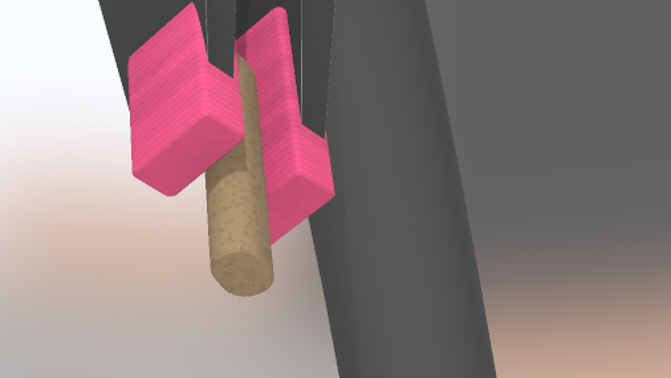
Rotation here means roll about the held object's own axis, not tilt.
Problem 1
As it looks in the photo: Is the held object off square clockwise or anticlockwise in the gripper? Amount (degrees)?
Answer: clockwise, 18°
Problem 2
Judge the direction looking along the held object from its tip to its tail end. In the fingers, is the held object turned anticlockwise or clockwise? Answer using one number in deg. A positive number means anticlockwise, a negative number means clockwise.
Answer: -18
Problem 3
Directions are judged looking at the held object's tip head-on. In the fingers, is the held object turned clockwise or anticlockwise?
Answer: clockwise
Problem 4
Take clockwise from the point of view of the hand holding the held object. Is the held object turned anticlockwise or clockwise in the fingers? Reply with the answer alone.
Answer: anticlockwise
